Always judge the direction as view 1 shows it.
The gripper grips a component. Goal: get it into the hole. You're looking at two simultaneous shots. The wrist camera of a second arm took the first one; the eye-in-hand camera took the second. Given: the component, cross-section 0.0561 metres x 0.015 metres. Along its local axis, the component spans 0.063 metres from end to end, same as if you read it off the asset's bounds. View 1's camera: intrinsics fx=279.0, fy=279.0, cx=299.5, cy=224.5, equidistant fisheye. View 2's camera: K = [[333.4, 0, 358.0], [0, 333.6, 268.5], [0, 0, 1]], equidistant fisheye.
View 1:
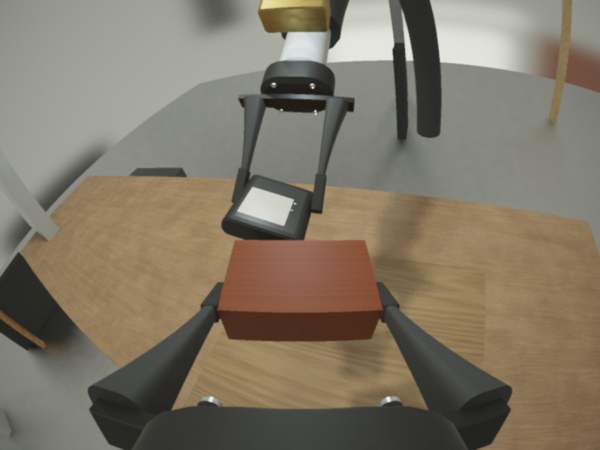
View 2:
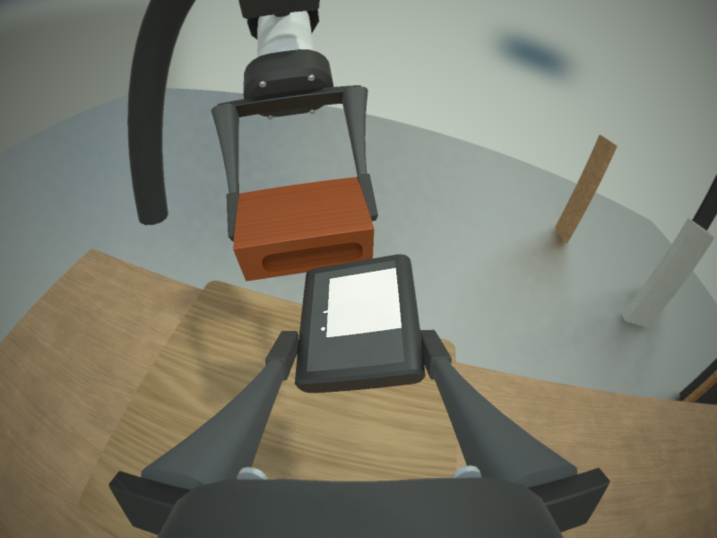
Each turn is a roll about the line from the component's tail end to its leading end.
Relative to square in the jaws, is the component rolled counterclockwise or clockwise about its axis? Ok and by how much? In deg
Clockwise, 14°
